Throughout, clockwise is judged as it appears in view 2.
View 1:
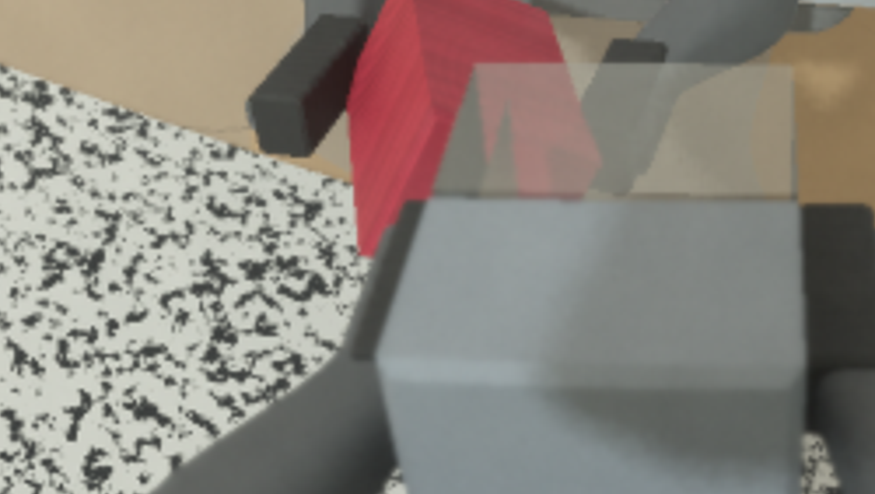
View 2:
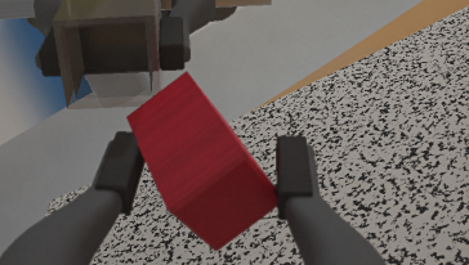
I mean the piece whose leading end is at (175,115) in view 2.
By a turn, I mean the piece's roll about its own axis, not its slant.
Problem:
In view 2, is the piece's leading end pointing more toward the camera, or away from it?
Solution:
Away
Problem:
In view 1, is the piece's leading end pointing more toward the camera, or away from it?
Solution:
Toward
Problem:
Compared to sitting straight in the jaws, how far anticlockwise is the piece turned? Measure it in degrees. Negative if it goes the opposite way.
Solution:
30
